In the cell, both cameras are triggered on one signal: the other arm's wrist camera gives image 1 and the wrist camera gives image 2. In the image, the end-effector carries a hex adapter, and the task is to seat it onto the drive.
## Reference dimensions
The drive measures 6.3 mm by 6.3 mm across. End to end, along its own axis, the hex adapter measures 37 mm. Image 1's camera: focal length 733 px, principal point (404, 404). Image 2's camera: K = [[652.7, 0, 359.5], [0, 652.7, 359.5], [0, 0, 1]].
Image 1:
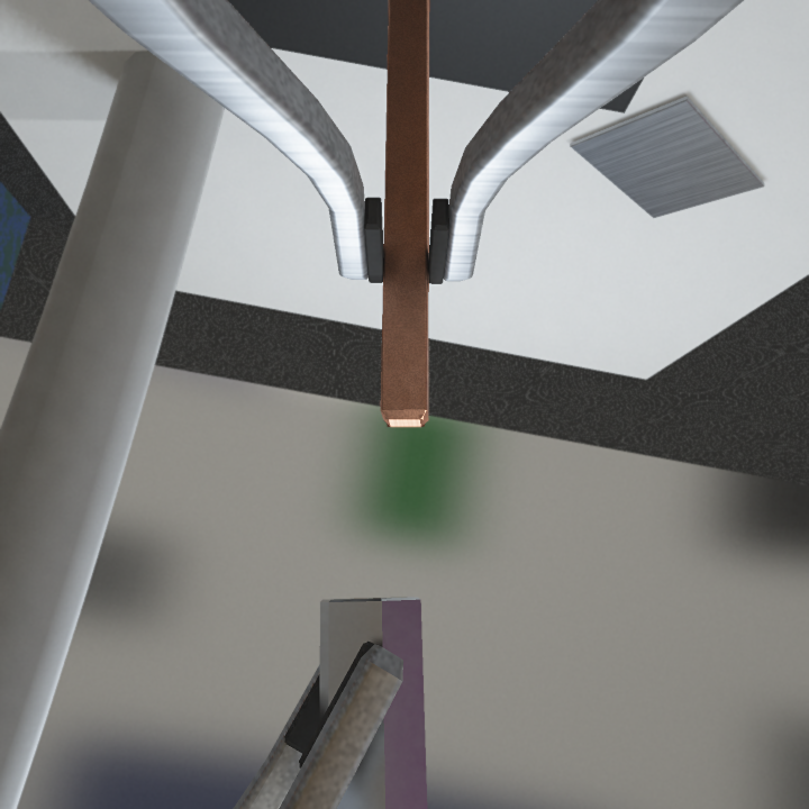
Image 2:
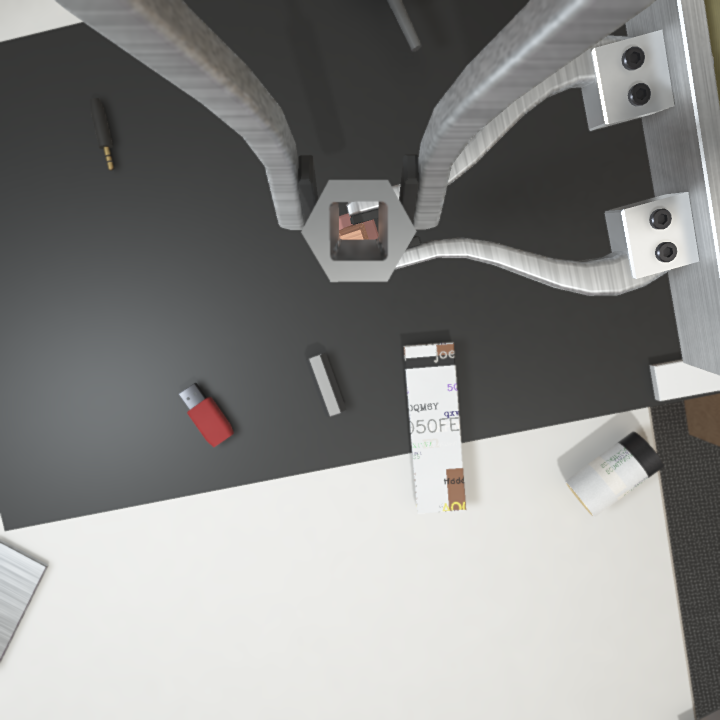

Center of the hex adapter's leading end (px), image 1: (369, 598)
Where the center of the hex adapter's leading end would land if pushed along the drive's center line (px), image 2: (358, 219)
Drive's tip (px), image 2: (353, 242)
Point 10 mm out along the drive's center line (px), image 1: (404, 495)
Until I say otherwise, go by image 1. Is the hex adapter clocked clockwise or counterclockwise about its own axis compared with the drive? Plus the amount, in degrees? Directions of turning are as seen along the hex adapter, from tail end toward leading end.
Clockwise, 18.2°
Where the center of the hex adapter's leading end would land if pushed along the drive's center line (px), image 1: (373, 419)
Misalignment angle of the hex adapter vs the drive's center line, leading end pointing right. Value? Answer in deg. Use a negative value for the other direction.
-2.1
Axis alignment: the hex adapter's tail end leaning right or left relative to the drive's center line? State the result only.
Right
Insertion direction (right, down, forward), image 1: [0.01, -0.97, 0.26]
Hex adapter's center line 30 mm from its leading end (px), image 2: (358, 228)
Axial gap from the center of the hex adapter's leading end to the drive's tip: 23.3 mm
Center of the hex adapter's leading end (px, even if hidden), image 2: (358, 219)
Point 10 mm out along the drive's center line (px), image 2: (353, 244)
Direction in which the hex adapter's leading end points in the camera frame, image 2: [0.00, -0.25, 0.97]
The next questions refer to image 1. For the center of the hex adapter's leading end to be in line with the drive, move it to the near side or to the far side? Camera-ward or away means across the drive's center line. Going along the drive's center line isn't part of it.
Far side
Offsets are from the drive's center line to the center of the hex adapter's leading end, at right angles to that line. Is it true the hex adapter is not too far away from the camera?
Yes
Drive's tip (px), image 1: (405, 423)
